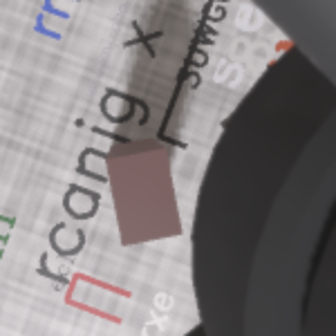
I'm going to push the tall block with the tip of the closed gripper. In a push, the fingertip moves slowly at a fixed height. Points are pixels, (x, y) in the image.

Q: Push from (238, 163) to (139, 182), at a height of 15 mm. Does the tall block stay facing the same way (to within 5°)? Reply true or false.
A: false
